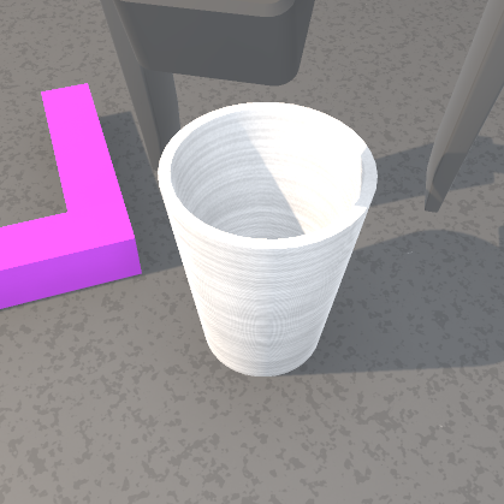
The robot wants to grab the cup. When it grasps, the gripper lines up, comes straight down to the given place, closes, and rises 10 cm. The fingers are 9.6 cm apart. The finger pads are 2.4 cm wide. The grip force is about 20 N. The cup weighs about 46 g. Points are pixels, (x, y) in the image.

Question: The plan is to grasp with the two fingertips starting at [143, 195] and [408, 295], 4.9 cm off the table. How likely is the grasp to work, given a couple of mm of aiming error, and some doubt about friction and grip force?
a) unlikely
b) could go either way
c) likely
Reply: c
